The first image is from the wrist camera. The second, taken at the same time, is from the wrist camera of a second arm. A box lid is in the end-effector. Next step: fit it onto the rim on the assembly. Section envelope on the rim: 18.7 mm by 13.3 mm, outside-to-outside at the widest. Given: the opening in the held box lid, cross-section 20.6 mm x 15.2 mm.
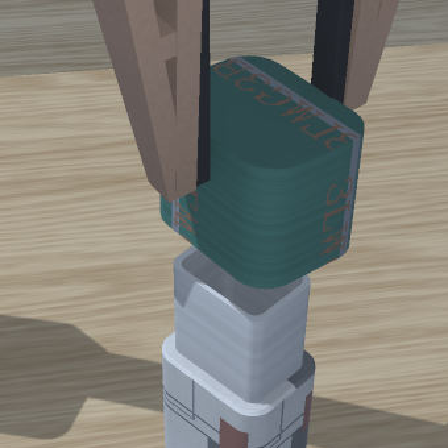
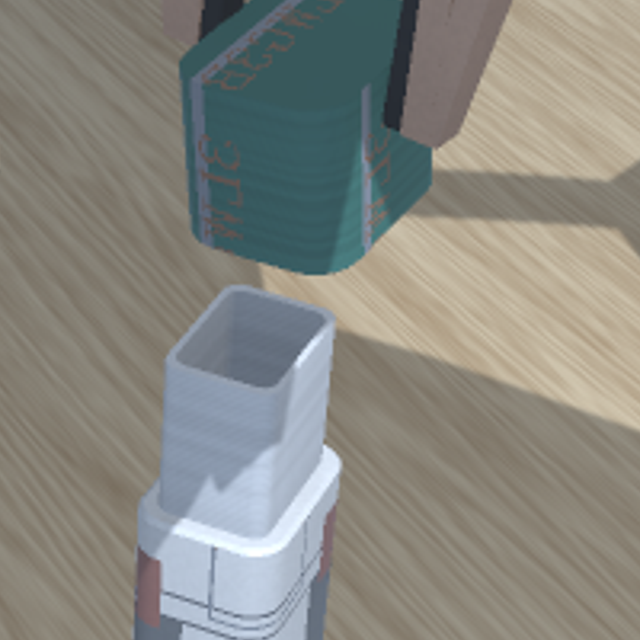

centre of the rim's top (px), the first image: (241, 271)
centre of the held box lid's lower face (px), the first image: (254, 228)
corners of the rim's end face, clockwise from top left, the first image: (167, 262), (227, 221), (315, 280), (257, 325)
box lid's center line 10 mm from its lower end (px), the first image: (258, 168)
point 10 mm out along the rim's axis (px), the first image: (243, 223)
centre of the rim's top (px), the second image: (251, 338)
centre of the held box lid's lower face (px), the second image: (313, 204)
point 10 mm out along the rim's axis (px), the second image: (257, 258)
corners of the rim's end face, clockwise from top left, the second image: (230, 280), (341, 312), (274, 399), (159, 364)
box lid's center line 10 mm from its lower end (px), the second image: (310, 121)
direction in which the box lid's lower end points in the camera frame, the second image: [0.02, 0.77, 0.64]
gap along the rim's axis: 15 mm
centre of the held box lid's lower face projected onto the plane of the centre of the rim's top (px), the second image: (302, 323)
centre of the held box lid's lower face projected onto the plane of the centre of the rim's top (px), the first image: (250, 301)
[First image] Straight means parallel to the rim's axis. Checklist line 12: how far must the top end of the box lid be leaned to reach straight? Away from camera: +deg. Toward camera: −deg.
-6°
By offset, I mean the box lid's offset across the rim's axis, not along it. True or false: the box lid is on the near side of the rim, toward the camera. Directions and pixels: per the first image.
True
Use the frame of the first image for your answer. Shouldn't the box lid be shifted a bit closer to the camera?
No
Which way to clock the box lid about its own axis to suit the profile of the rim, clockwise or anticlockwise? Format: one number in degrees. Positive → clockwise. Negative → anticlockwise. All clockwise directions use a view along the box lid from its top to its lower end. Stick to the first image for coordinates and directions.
-7
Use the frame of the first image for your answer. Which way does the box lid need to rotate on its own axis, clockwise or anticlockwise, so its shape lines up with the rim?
anticlockwise
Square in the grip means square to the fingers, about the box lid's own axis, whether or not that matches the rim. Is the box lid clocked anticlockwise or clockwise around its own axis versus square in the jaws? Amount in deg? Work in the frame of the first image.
3° anticlockwise
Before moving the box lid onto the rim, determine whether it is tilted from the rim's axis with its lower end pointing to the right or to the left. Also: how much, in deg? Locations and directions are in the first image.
1° left
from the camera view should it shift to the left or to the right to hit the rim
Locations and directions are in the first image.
to the left
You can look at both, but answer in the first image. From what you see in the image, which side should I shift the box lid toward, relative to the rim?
The left
